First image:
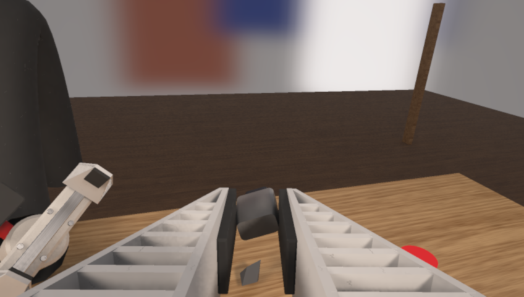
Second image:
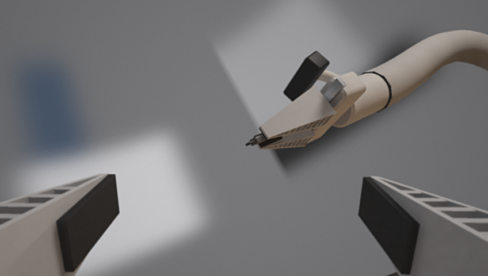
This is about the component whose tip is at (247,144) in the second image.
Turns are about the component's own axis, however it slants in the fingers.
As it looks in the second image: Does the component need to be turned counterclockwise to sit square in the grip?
Yes
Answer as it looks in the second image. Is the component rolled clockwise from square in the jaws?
Yes
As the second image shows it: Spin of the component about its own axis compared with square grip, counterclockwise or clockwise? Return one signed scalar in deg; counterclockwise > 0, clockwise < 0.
-17
